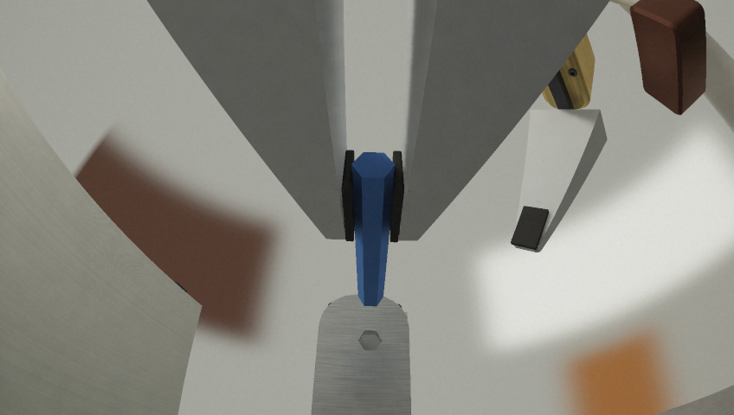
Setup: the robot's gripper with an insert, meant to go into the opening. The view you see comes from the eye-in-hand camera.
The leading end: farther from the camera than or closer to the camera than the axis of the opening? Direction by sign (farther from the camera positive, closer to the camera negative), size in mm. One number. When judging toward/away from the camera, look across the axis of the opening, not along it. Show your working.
Leading end at (370, 296), opening at (370, 340)
Gap along the axis ≈ 43.6 mm
Pushed straight in, it lands at (369, 332)
Its miss has a component of 8.1 px farther from the camera
Scale that way ≈ 1.85 px/mm
Offset = 8.1 / 1.85 = 4.4 mm
Answer: 4.4

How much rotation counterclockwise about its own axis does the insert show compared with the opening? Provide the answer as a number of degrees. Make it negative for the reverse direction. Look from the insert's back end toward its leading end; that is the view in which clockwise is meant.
0
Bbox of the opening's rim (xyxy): [359, 331, 381, 349]
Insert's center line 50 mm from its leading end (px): (372, 215)
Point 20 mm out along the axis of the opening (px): (370, 327)
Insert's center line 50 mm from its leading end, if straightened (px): (372, 215)
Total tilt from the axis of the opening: 0°
